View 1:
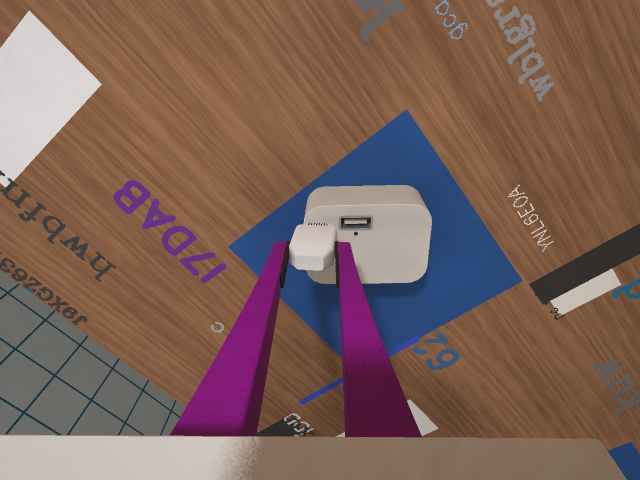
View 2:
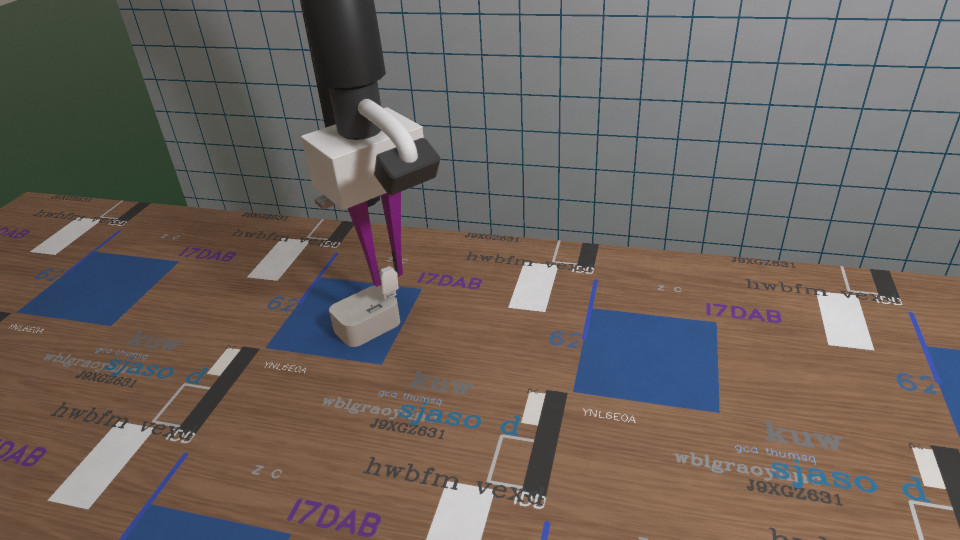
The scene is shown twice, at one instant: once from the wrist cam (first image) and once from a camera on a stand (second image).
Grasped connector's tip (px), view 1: [318, 227]
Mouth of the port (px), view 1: [355, 223]
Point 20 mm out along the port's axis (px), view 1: [358, 242]
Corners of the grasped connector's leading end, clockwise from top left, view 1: [303, 221], [333, 223], [332, 232], [304, 231]
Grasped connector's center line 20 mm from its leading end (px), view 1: [313, 248]
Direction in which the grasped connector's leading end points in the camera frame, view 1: [0.10, -0.47, 0.88]
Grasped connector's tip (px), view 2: [389, 296]
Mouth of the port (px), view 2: [374, 308]
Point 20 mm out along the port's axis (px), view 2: [371, 292]
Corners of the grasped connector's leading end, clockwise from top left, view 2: [382, 297], [393, 293], [396, 295], [384, 299]
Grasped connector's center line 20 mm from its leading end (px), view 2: [387, 279]
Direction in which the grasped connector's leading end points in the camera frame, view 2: [0.00, 0.85, 0.53]
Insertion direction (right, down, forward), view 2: [0.05, 0.82, 0.58]
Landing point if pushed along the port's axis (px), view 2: [390, 301]
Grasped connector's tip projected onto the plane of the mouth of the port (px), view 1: [318, 221]
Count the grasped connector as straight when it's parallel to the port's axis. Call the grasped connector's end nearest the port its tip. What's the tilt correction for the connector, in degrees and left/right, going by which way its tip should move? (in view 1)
4° left
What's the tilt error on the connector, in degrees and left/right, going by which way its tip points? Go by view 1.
4° right
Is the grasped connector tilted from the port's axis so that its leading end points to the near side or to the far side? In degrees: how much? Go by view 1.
1° to the near side
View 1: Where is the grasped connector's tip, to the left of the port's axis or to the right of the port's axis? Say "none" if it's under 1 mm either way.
Left
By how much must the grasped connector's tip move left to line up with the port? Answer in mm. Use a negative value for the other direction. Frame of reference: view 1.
-17.8
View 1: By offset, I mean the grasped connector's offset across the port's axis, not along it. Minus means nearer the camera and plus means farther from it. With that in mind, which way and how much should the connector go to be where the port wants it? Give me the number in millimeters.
+0.9 mm
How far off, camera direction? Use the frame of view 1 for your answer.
0.9 mm too close to the camera.
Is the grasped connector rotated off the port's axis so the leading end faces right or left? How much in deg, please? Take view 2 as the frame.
4° left
